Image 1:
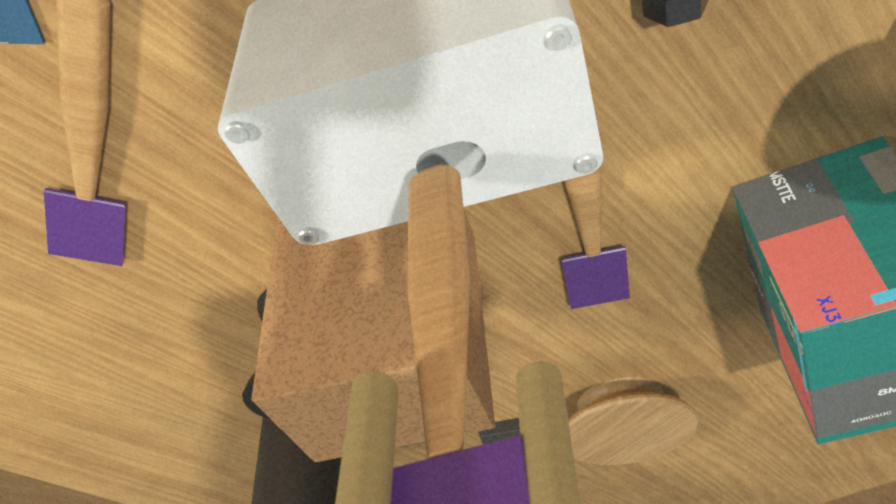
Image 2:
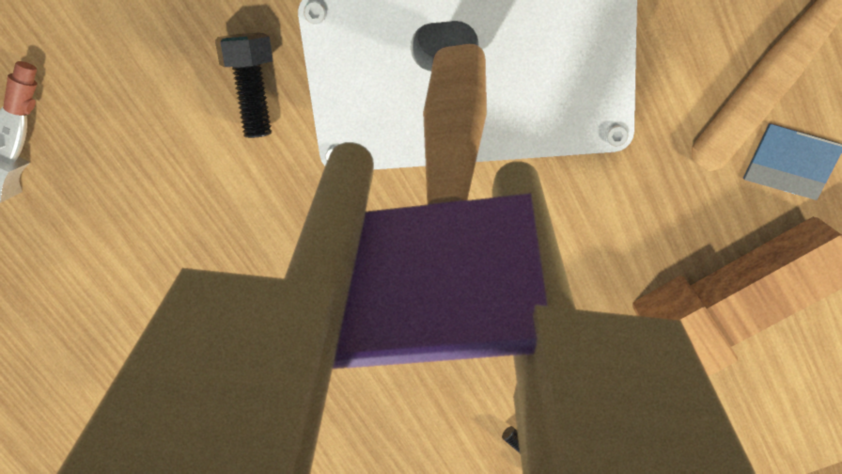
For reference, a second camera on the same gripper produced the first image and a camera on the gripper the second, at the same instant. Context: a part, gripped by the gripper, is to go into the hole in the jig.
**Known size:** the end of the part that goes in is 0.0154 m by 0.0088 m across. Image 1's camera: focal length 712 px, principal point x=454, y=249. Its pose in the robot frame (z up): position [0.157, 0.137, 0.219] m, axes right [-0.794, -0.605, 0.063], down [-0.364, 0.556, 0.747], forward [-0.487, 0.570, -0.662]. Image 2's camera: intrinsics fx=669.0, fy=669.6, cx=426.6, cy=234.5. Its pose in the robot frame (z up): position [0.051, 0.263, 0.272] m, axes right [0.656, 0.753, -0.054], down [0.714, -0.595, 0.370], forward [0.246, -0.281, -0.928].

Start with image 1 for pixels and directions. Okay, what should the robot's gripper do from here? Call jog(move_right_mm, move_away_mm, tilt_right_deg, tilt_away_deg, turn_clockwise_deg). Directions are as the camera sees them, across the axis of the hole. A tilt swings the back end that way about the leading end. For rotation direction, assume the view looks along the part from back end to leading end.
jog(5.1, 1.5, 1, 9, 3)

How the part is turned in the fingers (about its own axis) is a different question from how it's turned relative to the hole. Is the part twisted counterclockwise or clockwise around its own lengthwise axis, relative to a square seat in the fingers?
counterclockwise
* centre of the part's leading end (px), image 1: x=434, y=174
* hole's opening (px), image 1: x=450, y=163
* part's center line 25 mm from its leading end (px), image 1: x=436, y=227
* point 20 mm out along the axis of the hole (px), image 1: x=455, y=211
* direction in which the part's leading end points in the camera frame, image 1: [-0.04, -0.64, 0.77]
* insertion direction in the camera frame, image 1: [-0.06, -0.75, 0.66]
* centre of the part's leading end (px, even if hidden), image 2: x=459, y=56
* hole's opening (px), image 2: x=444, y=46
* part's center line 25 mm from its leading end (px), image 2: x=457, y=82
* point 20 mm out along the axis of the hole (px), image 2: x=442, y=54
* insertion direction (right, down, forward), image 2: [0.05, -0.37, 0.93]
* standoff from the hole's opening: 6.0 mm
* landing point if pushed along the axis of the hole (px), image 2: x=460, y=54
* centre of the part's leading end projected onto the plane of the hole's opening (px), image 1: x=433, y=160
